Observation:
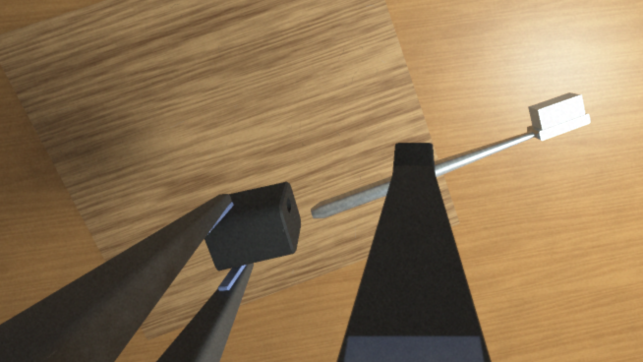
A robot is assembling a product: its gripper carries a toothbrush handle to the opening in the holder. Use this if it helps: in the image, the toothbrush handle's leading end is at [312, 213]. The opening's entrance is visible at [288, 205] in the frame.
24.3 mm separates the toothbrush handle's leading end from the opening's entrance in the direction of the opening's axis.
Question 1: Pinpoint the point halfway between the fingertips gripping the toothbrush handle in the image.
[413, 170]
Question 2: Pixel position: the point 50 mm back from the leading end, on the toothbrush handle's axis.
[428, 171]
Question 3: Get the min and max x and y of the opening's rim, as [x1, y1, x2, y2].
[286, 197, 291, 213]
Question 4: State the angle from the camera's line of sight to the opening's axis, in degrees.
77°
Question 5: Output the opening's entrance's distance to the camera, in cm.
26.0 cm
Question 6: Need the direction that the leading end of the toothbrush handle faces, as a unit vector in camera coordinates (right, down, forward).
[-0.93, 0.31, -0.18]
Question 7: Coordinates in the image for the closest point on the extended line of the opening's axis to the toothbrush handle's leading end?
[332, 195]
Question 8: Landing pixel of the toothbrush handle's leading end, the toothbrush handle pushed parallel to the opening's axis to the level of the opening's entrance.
[250, 227]
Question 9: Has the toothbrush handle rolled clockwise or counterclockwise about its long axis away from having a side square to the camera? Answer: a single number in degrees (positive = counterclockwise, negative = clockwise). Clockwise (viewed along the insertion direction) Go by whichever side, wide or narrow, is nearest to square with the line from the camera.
21
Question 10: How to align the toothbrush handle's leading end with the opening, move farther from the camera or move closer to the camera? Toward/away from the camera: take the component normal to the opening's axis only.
Farther
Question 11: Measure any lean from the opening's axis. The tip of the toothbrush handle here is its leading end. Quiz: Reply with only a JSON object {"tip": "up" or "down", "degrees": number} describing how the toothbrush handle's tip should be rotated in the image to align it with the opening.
{"tip": "up", "degrees": 7}
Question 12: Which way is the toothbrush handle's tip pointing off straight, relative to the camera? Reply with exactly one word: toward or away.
toward
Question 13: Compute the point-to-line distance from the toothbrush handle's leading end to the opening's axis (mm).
69.1 mm
